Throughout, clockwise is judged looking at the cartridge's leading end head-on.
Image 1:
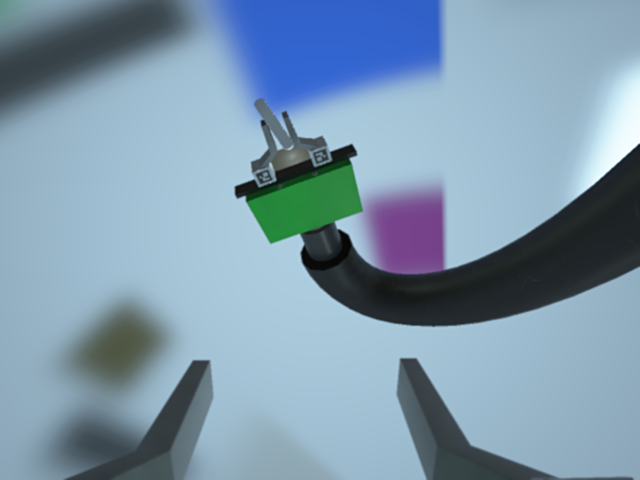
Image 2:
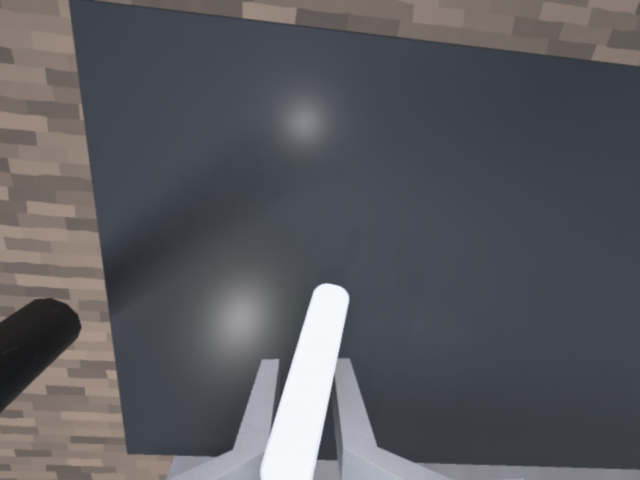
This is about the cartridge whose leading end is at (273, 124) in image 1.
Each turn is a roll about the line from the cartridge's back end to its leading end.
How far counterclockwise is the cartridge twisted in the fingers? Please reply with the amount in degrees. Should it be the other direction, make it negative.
+15.1
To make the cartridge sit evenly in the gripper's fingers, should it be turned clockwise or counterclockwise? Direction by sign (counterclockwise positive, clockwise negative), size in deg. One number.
-15.1
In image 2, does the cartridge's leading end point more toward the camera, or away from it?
Away
